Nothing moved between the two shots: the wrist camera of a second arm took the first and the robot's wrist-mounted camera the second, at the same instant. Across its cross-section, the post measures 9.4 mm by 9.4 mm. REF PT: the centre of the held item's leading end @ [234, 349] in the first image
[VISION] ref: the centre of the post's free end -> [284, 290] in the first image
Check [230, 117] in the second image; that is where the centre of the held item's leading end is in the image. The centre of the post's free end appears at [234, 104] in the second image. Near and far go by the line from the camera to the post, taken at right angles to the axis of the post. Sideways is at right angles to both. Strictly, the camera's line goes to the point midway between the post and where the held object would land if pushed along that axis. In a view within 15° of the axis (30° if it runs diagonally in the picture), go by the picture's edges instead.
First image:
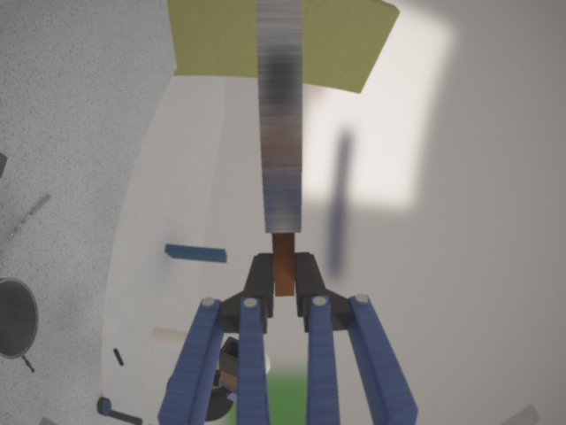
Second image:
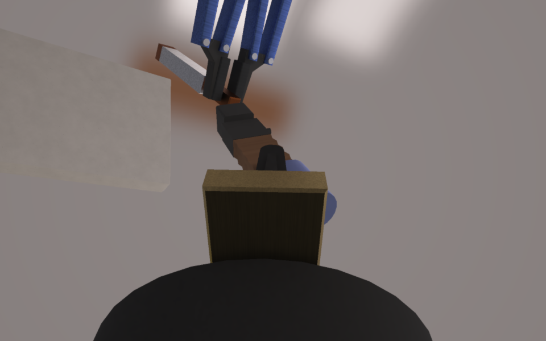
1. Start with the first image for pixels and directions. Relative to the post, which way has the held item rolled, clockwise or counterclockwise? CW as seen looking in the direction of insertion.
counterclockwise
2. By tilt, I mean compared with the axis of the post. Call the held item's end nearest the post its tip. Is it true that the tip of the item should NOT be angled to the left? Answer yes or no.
no
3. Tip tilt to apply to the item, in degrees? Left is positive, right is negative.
+10°
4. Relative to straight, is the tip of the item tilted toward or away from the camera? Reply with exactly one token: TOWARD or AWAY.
TOWARD
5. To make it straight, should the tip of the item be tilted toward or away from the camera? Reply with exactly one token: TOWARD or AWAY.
AWAY
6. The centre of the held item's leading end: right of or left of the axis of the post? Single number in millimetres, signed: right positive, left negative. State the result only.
-33.2
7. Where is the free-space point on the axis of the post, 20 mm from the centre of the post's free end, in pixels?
[285, 315]
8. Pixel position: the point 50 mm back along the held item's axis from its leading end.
[233, 377]
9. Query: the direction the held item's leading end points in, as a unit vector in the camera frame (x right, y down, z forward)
[0.17, -0.85, -0.50]
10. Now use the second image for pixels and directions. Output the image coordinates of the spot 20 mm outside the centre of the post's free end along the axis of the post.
[248, 115]
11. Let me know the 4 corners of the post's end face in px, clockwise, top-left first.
[231, 98], [240, 100], [237, 110], [227, 108]
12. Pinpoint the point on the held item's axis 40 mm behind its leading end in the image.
[256, 150]
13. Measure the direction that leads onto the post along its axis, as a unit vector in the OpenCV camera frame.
[-0.55, -0.48, 0.68]
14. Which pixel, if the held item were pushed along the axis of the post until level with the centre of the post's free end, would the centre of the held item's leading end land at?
[193, 88]
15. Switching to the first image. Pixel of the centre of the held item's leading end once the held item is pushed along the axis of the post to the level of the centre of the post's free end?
[219, 299]
